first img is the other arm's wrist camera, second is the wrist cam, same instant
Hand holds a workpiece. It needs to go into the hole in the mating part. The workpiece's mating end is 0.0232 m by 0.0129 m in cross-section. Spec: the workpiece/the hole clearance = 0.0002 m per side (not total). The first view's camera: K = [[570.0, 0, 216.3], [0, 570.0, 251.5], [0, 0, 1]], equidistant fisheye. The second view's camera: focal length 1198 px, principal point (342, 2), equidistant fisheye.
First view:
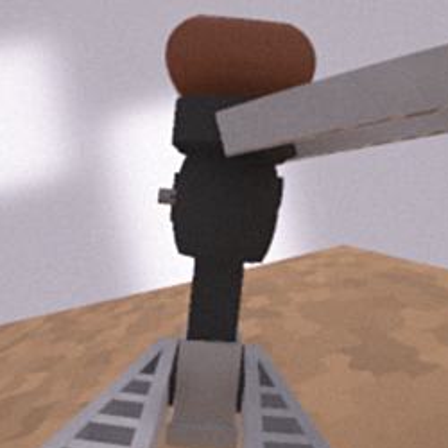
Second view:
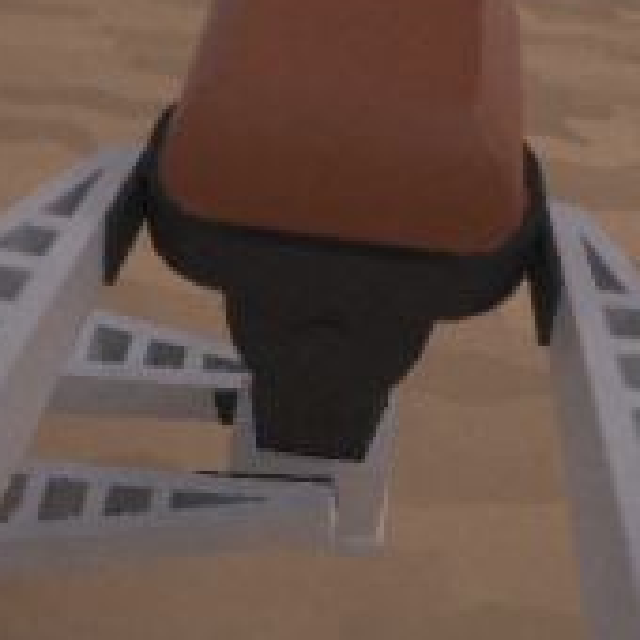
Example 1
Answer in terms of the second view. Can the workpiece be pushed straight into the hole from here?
Yes. It's lined up and straight, so guide it straight in.
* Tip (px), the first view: (212, 332)
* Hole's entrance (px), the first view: (212, 332)
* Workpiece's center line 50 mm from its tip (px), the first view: (231, 148)
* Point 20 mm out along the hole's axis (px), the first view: (219, 260)
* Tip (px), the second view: (315, 422)
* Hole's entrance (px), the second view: (314, 423)
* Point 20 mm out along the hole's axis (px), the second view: (323, 350)
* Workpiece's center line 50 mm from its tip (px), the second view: (340, 215)
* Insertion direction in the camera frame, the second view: [-0.09, 0.81, 0.58]
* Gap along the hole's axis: 0 mm
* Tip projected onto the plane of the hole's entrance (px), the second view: (315, 423)
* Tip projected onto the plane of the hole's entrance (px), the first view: (212, 332)
